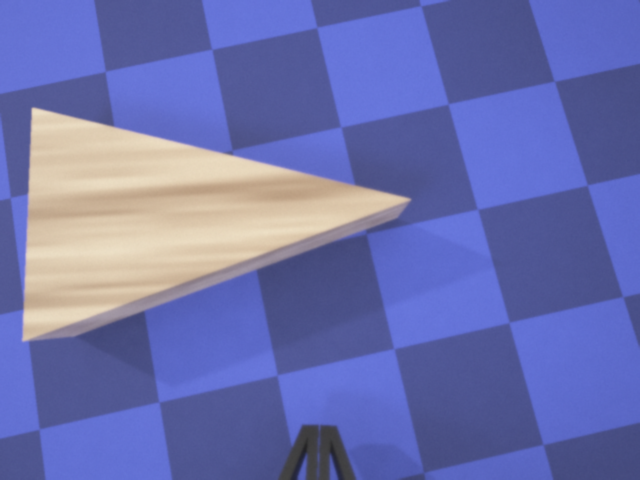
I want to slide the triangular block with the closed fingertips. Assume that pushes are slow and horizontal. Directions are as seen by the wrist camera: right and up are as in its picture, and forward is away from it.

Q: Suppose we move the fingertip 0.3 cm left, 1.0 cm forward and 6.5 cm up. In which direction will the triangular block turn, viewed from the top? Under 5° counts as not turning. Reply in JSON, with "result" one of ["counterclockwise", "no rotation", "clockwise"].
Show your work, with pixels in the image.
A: The push goes from (319, 431) to (307, 188).
In the image, it goes mostly up.
The center of mass is at (170, 221).
The push's line passes right of the center of mass.
Pushing up, right of the center of mass, turns it counterclockwise.
Answer: {"result": "counterclockwise"}
